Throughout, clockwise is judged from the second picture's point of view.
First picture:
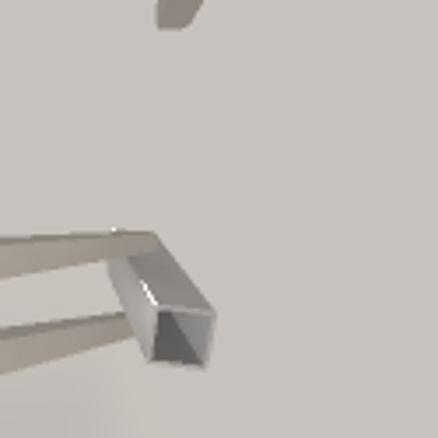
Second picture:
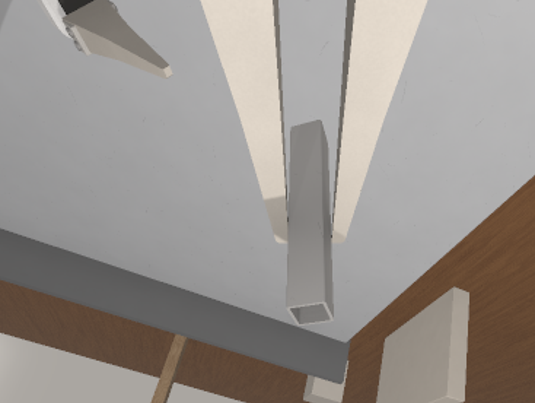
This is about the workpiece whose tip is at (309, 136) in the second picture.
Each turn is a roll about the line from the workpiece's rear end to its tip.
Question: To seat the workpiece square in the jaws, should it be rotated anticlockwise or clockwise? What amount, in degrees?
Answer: Clockwise, 16°
